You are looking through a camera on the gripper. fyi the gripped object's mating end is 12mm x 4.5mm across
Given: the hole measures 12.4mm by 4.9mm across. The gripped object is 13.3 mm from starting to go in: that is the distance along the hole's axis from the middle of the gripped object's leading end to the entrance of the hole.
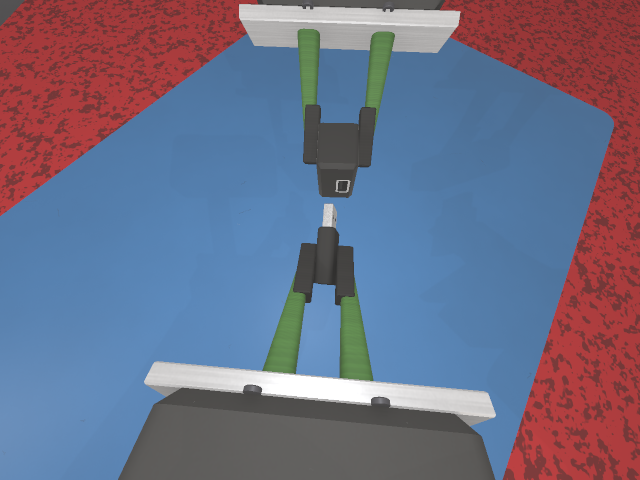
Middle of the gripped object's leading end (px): (330, 207)
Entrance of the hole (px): (342, 186)
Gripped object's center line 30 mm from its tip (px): (326, 267)
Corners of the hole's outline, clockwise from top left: (338, 180), (348, 181), (346, 191), (337, 191)
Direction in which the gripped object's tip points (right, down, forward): [0.08, -0.98, 0.21]
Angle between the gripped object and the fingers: 33°
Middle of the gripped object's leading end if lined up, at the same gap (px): (341, 210)
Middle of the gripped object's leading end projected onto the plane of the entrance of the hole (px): (331, 183)

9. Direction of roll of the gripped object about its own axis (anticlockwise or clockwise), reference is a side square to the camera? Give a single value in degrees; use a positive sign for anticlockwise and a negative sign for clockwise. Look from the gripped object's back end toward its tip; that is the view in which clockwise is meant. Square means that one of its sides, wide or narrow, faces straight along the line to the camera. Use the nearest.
+12

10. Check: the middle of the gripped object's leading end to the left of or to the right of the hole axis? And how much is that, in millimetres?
Left, 5.7 mm

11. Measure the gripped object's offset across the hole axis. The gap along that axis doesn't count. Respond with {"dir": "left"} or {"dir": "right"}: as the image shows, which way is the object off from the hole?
{"dir": "left"}

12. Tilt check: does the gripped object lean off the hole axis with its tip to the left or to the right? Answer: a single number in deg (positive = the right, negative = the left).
+2

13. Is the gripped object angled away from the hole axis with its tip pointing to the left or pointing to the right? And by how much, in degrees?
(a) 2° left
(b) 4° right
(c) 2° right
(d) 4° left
c

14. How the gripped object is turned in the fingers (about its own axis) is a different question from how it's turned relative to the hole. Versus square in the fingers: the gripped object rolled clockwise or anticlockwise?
Anticlockwise
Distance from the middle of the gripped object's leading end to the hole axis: 6.5 mm
